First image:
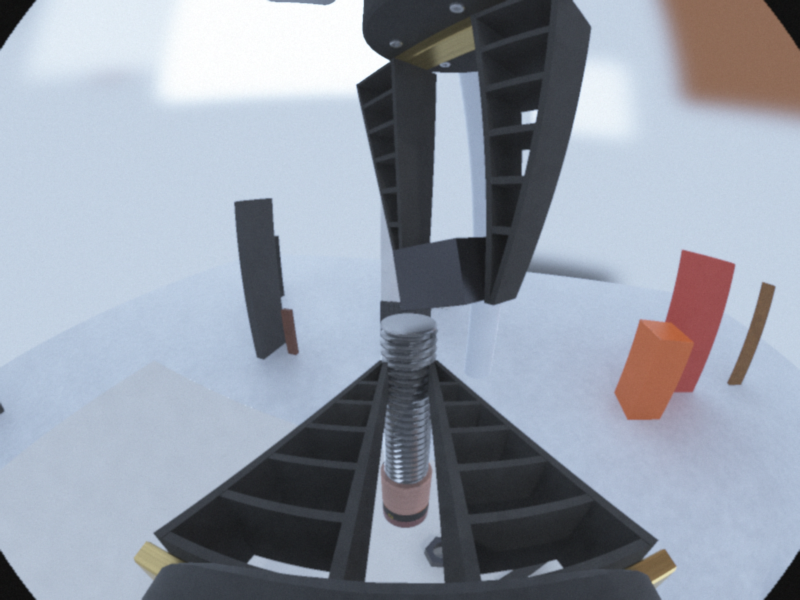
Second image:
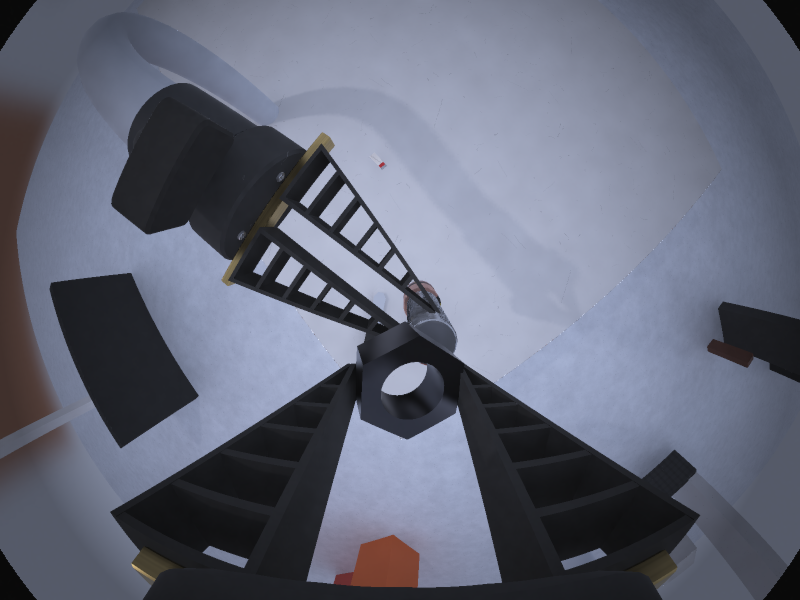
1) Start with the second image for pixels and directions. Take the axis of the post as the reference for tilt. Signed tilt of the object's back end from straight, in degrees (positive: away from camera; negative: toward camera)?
+2°
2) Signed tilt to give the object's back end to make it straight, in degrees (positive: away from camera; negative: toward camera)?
-2°
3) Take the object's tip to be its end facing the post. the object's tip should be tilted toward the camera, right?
no
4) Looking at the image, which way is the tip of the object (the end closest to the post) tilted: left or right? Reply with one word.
left
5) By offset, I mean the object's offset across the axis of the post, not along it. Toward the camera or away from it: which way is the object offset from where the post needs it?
Away
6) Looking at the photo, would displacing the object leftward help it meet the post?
No
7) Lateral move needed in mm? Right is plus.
15.4 mm
